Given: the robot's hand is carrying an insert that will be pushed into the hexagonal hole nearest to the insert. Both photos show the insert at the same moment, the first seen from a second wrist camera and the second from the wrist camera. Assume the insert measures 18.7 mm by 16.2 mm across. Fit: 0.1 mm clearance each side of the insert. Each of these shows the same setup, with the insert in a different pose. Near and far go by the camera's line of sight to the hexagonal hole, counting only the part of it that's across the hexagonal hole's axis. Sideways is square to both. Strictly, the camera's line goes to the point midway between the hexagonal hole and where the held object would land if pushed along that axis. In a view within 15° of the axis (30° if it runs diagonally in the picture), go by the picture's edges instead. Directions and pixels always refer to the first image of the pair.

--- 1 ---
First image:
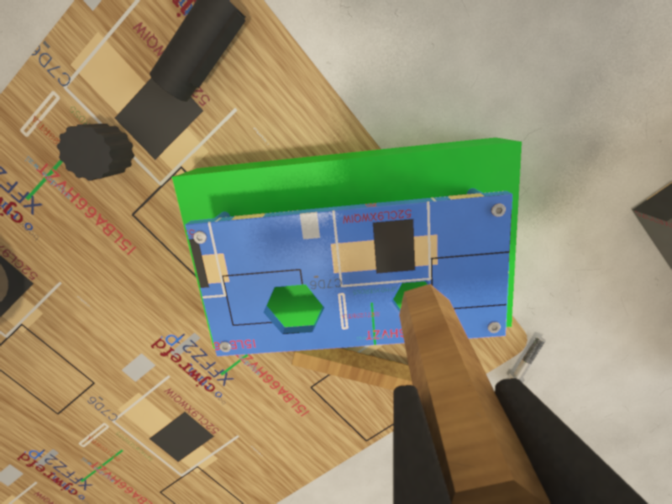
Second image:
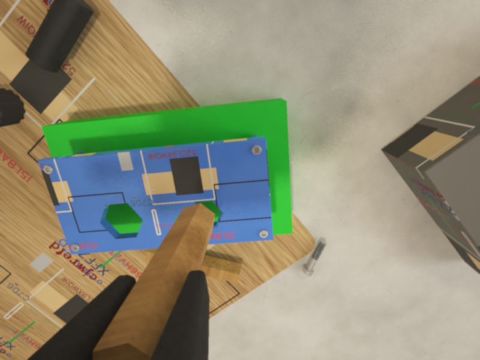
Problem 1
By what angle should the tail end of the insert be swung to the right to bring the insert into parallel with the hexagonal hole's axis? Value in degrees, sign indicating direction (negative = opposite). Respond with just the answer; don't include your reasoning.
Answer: 1.2

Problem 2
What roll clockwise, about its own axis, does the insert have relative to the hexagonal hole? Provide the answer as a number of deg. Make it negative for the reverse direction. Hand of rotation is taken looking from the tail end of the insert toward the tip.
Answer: -14.5

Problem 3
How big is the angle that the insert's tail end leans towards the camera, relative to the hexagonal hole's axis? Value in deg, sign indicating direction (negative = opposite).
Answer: 2.0
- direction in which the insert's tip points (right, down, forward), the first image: [0.06, -0.31, 0.95]

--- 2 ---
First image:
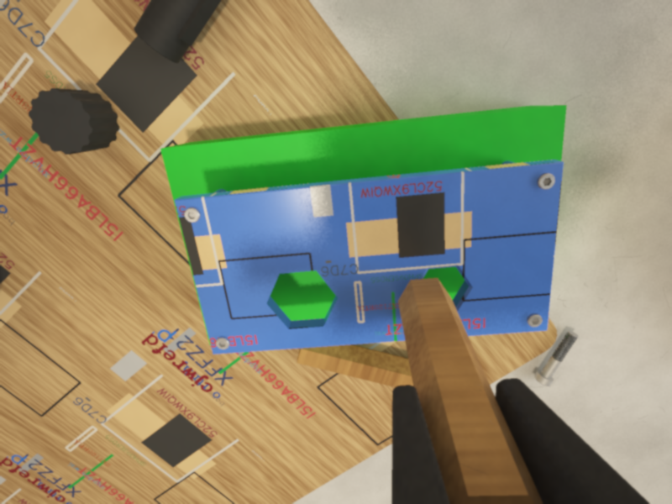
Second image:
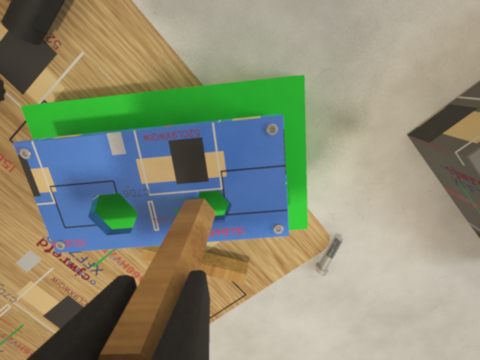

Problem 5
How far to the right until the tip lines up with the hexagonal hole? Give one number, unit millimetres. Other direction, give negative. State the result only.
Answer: 7.4

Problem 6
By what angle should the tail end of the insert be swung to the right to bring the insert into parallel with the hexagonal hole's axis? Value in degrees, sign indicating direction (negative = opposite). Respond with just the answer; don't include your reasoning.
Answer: 2.3

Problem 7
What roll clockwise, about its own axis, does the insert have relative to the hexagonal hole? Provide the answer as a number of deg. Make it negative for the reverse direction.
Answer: 0.0

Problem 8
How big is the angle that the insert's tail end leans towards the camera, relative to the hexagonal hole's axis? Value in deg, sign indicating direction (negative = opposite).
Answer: -0.6
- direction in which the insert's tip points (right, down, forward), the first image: [0.06, -0.37, 0.93]

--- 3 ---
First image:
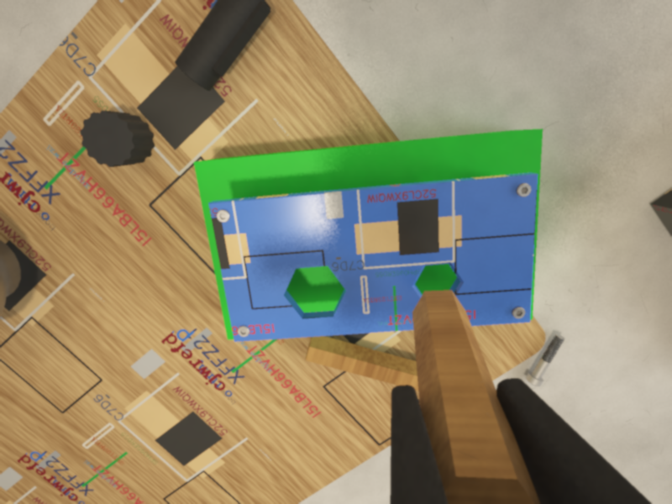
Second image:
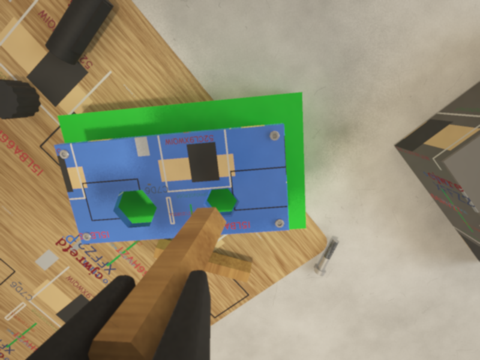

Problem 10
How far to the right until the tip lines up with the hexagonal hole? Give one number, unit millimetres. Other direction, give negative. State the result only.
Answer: 4.8

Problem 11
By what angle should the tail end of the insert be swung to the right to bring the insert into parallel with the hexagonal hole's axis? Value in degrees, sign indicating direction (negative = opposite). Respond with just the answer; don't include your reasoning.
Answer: 5.8

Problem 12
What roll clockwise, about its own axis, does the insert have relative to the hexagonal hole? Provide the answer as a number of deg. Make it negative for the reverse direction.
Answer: -0.5
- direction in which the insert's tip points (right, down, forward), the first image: [0.15, -0.28, 0.95]
